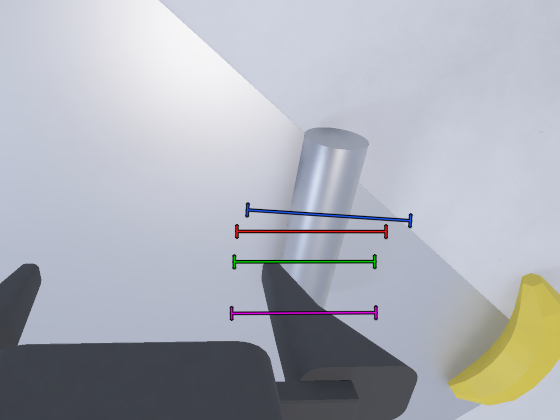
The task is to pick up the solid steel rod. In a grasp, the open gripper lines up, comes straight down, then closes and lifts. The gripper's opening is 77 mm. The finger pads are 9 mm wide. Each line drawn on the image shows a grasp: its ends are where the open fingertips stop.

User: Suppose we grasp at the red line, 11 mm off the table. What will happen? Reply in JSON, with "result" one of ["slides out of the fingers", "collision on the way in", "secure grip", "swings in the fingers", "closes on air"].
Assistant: {"result": "secure grip"}
